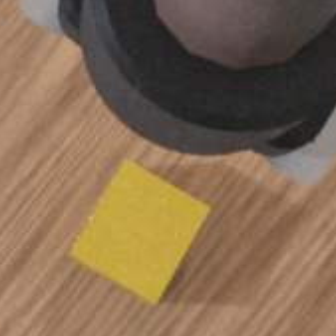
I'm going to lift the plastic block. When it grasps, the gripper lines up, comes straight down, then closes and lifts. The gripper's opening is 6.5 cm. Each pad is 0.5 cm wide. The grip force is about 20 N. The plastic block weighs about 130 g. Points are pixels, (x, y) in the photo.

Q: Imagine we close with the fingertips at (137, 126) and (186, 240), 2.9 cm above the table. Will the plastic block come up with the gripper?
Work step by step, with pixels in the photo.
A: Way in: a finger hits the plastic block at (190, 241).
Answer: No
